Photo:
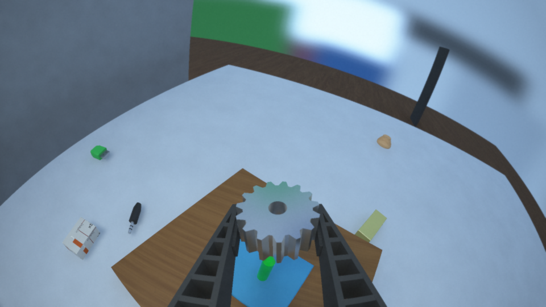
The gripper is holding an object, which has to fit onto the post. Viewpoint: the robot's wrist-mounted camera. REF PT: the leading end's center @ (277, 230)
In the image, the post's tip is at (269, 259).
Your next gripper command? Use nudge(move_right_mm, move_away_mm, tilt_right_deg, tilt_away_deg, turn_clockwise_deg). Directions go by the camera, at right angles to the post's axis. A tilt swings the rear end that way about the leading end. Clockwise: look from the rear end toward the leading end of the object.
nudge(2.0, -1.9, 12, -2, 0)
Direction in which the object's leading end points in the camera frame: [0.01, 0.85, 0.53]
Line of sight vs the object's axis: 38°
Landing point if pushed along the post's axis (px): (267, 256)
